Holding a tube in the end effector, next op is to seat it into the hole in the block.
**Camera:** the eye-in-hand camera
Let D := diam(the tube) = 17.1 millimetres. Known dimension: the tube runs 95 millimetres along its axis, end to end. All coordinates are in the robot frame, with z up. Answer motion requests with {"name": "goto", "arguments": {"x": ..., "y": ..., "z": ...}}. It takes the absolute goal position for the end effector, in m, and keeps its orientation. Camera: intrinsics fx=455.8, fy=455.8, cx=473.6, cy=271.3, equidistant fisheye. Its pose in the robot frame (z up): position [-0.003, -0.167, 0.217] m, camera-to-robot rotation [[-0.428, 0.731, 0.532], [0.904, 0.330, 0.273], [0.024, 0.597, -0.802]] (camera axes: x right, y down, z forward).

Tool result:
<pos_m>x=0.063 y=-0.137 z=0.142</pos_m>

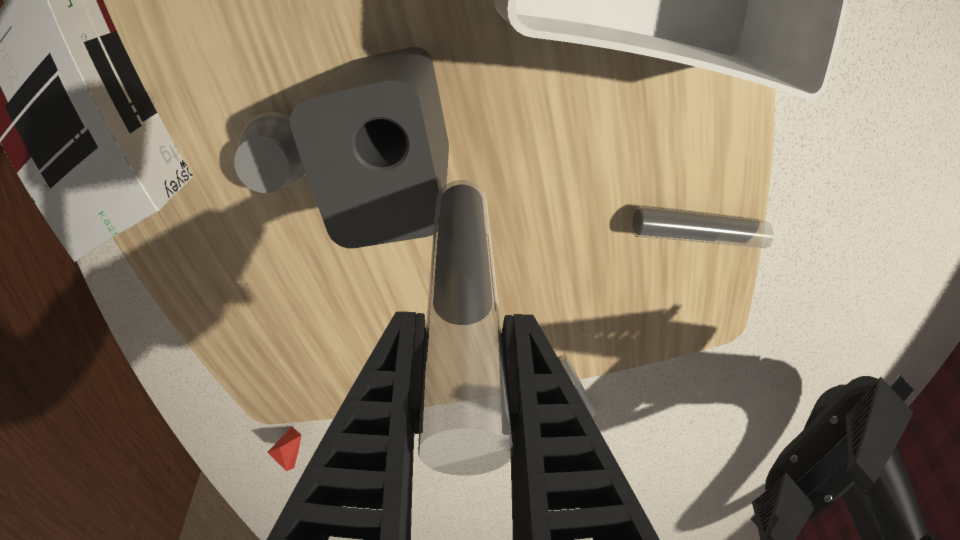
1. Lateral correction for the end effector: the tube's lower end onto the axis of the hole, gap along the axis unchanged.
{"name": "goto", "arguments": {"x": 0.057, "y": -0.170, "z": 0.142}}
